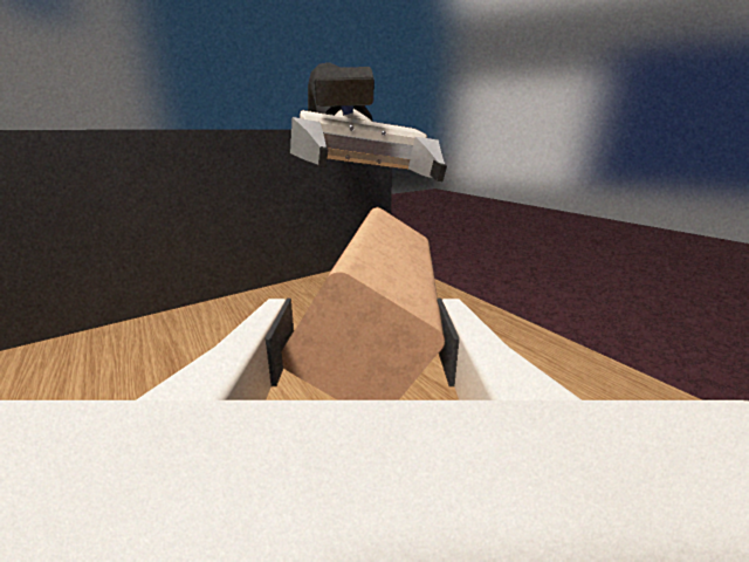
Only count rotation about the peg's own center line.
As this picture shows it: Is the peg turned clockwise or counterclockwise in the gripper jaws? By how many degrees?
32 degrees clockwise
